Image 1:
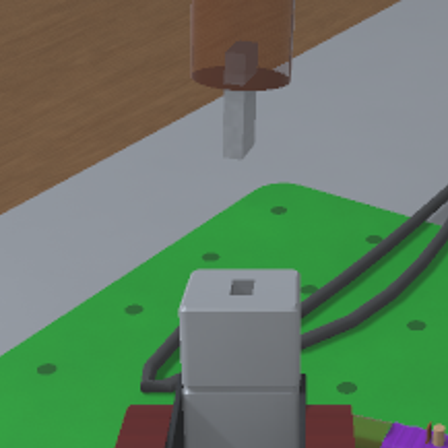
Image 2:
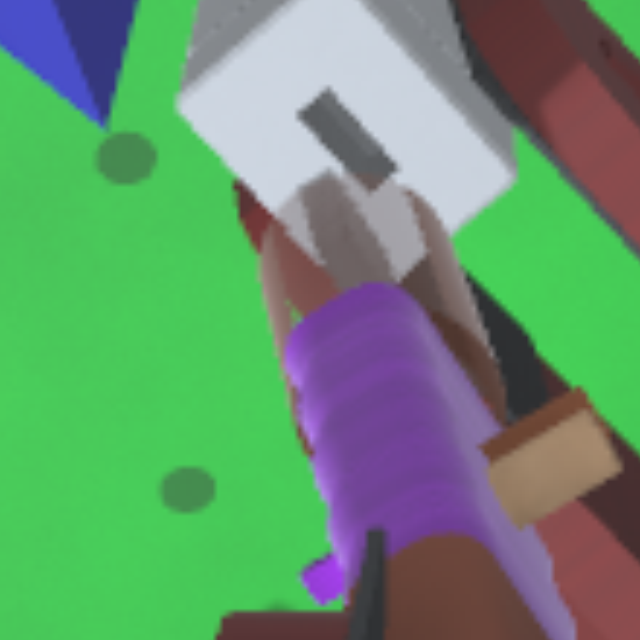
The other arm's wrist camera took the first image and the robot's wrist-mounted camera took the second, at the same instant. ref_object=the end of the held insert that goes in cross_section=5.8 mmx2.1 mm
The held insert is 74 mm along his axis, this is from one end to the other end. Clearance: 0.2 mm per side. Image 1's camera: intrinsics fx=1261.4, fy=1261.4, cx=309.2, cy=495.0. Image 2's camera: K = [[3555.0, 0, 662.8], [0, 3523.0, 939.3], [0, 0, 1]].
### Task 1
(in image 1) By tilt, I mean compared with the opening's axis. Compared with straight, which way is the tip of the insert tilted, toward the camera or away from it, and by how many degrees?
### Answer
Away from the camera, 7°

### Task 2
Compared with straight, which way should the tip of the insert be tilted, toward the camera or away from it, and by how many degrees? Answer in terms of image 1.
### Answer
Toward the camera, 7°

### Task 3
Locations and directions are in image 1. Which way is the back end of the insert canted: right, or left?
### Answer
It's canted right.

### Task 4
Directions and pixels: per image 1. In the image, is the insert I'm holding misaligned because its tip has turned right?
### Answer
No

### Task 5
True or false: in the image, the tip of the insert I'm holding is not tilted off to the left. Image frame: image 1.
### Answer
False
